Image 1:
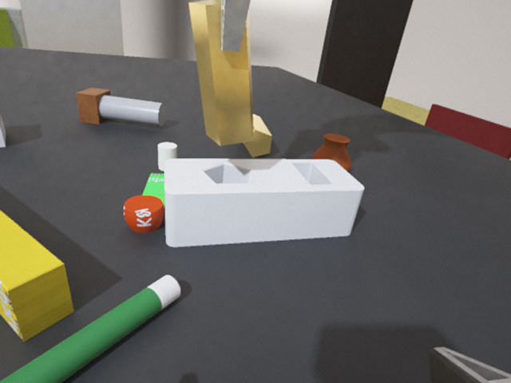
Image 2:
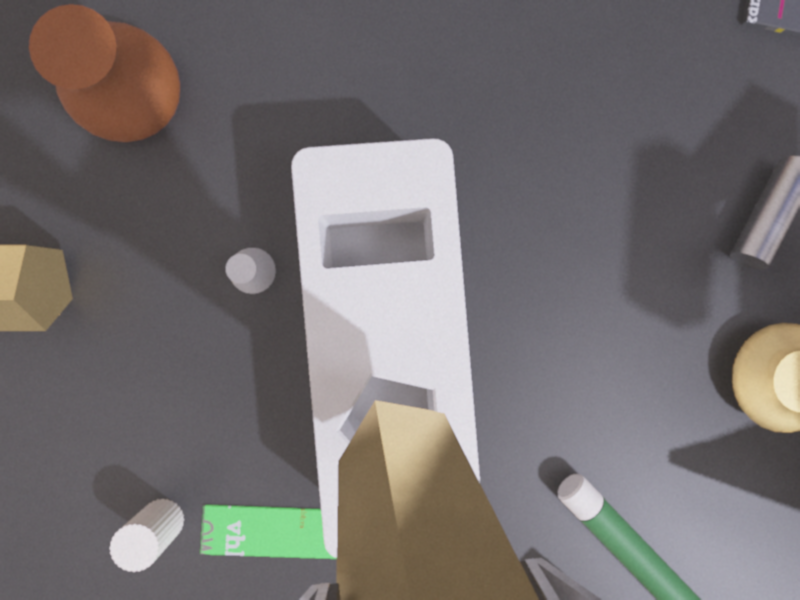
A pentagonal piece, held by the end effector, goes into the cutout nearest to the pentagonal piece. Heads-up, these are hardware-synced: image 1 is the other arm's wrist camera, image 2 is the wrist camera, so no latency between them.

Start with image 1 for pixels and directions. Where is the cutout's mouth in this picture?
(228,173)
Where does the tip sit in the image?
(231,134)
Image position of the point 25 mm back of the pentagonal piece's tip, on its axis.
(229,101)
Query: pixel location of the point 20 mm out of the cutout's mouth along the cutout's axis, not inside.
(230,149)
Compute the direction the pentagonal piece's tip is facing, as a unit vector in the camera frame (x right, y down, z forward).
[0.04, 0.82, 0.57]
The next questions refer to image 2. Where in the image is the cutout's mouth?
(392,425)
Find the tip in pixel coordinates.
(398,452)
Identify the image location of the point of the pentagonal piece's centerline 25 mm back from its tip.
(409,496)
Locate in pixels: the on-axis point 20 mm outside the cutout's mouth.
(393,440)
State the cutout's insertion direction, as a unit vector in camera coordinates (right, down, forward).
[-0.05, -0.01, 1.00]
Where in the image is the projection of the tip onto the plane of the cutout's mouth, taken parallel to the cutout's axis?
(396,425)
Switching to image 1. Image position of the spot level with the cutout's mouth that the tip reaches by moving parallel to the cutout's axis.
(228,174)
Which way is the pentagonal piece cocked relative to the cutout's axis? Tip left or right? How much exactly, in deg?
9° right
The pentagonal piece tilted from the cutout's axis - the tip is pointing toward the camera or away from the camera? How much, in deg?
6° away
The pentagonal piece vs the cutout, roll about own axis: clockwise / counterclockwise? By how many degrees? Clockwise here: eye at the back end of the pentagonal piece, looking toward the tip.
0°
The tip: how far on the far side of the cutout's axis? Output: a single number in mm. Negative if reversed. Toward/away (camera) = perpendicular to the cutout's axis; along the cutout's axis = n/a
-1.6
